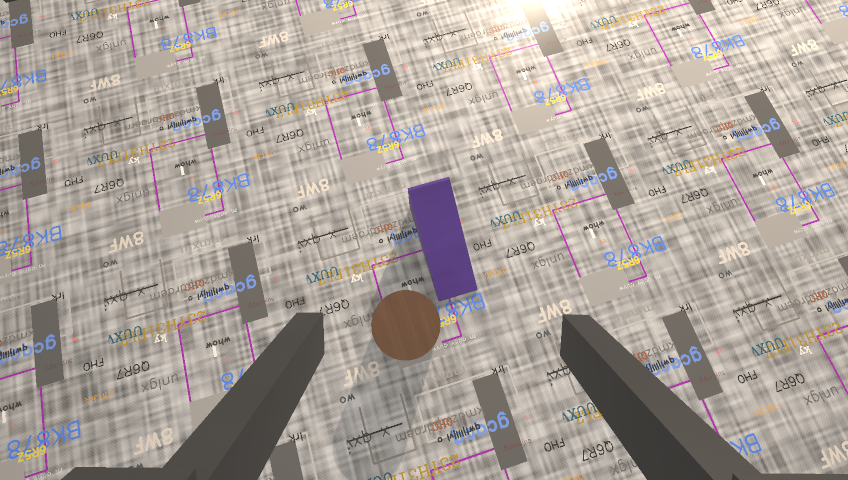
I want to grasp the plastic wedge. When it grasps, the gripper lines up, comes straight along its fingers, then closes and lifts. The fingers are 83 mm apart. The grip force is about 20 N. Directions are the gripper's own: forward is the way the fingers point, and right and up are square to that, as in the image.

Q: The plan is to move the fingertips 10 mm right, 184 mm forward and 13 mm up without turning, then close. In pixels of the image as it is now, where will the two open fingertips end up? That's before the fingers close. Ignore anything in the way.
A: (392, 222) and (498, 223)

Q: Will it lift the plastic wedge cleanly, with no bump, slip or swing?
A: Yes
